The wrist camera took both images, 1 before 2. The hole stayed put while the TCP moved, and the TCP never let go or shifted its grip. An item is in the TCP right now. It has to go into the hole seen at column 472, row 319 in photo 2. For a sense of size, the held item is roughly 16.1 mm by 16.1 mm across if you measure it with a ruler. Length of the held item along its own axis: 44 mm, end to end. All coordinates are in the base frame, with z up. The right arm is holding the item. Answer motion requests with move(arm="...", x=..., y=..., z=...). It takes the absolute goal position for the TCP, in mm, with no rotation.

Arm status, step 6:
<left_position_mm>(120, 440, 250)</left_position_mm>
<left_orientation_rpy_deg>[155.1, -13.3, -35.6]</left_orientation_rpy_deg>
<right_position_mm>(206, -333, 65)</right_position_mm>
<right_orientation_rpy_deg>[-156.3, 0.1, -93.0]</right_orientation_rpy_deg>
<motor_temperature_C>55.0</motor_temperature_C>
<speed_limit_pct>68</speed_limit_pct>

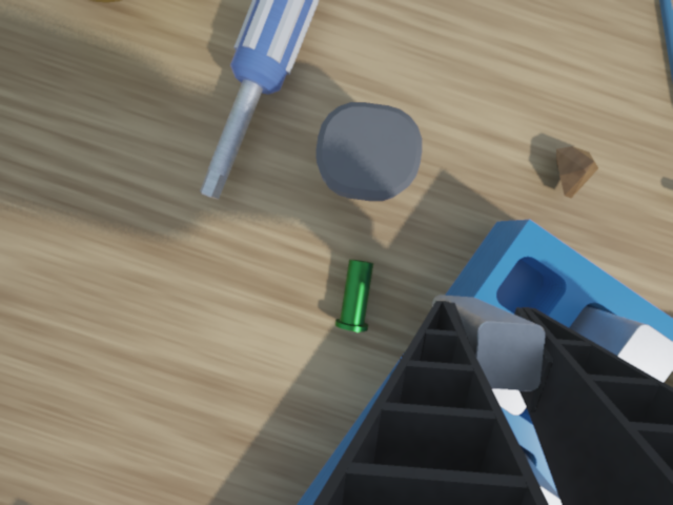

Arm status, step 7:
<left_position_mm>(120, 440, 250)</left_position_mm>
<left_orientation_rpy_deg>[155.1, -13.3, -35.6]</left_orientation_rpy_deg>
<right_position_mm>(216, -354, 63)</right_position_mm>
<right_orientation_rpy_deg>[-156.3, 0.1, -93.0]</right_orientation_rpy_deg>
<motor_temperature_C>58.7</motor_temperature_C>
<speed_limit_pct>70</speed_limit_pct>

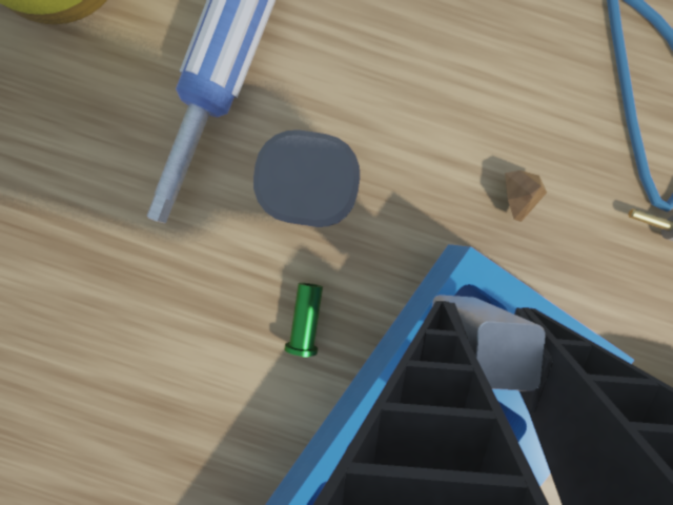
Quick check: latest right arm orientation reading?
[-156.3, 0.1, -93.0]
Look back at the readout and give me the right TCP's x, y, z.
(216, -354, 63)
